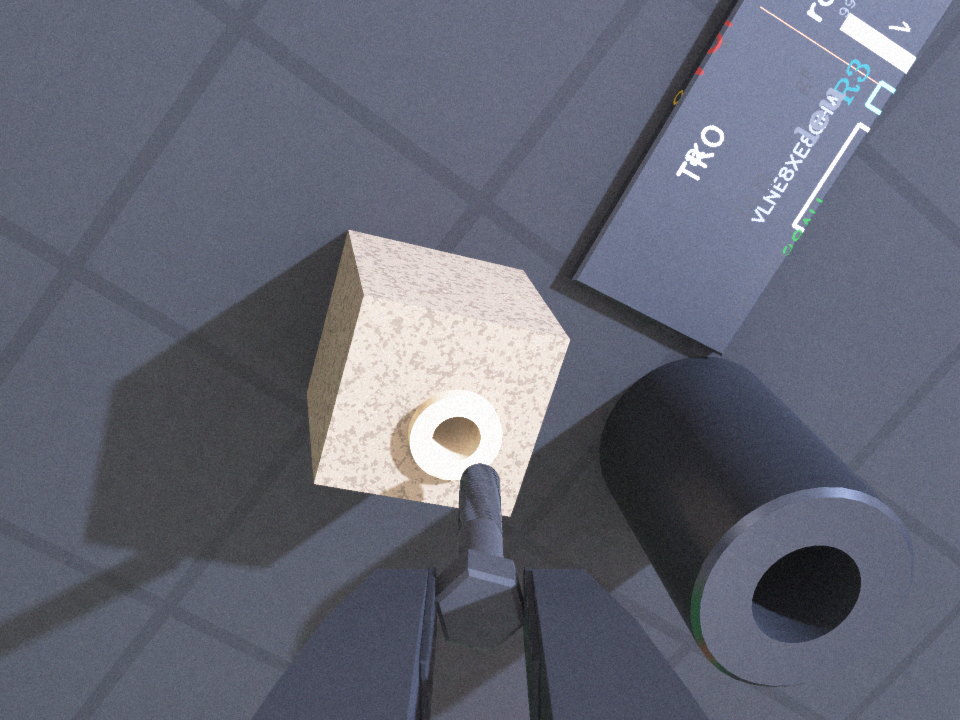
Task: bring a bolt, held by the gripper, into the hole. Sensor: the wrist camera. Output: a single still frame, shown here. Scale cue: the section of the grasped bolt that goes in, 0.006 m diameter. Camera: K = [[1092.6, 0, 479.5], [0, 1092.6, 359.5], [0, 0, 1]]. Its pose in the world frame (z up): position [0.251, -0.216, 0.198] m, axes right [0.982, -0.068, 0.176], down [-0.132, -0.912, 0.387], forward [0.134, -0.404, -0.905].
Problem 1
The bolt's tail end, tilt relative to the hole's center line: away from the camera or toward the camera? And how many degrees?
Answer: Toward, 11 deg

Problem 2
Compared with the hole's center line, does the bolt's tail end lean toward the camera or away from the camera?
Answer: Toward
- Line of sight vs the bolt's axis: 21 deg
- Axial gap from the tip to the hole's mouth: 5.5 mm

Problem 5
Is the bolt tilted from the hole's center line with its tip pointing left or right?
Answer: Right

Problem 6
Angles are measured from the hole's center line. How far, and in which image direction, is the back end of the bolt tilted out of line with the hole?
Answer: 7° to the left
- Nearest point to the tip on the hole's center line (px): (462, 456)
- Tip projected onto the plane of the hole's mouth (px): (473, 463)
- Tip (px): (479, 481)
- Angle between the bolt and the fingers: 0 deg
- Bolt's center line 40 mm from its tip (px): (479, 610)

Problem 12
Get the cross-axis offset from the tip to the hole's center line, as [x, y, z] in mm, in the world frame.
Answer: [-2.3, 4.6, 0.0]

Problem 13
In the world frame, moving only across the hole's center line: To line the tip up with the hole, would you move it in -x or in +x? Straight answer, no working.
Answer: -x

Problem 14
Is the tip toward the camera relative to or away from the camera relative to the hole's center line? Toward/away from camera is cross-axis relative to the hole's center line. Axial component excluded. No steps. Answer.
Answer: Away
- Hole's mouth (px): (456, 439)

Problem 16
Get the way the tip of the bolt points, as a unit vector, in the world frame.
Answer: [0.16, -0.16, -0.97]
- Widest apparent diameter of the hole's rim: 50 px
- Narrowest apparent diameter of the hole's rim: 43 px
